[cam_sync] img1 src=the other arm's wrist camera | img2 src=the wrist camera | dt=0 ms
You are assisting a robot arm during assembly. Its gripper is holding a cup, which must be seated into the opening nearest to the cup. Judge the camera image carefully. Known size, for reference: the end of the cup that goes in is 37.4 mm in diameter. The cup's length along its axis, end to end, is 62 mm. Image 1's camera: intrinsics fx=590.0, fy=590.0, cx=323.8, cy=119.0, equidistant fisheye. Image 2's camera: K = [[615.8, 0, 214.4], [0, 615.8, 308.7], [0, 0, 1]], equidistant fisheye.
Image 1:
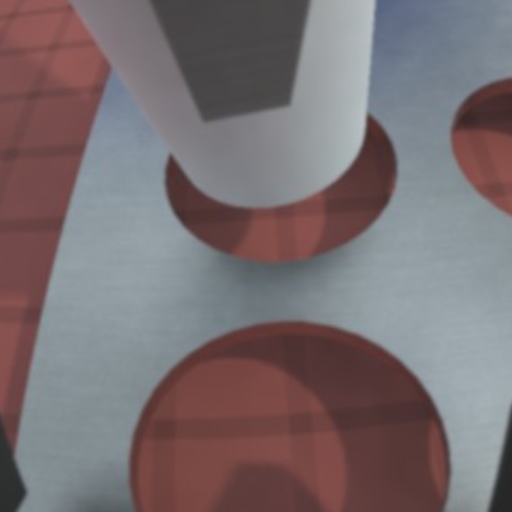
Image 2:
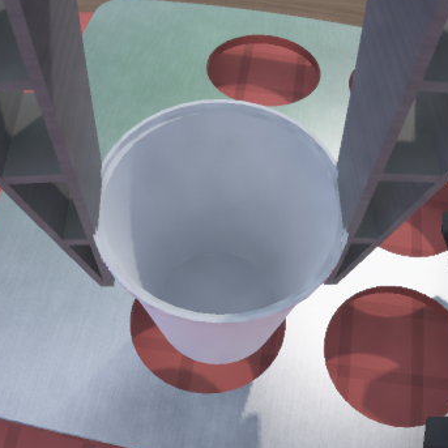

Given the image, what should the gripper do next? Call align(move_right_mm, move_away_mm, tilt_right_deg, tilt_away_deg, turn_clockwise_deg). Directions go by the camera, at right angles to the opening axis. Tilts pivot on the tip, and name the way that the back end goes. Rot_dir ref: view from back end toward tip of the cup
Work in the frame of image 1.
align(1.2, 3.1, 6, 1, 0)
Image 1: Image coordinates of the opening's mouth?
[279, 163]
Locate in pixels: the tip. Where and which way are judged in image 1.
[270, 132]
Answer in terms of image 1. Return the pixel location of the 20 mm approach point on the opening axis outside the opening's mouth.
[272, 93]
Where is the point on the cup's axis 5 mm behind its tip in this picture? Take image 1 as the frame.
[265, 114]
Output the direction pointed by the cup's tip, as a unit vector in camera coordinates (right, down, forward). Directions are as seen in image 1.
[0.13, 0.71, 0.70]
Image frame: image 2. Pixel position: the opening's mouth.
[207, 319]
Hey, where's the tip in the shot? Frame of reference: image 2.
[217, 305]
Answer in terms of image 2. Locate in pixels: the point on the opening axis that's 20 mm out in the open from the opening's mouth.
[207, 289]
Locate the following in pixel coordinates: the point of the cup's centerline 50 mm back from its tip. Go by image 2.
[219, 226]
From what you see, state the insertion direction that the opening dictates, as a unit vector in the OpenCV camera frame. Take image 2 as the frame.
[-0.01, 0.47, 0.88]
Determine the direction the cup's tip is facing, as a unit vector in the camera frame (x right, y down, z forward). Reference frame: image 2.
[-0.01, 0.37, 0.93]
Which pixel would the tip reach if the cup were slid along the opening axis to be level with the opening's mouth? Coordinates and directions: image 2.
[216, 323]
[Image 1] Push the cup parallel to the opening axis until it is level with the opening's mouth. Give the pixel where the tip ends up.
[275, 174]
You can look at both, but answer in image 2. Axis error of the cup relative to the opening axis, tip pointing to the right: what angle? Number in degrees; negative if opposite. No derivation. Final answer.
0
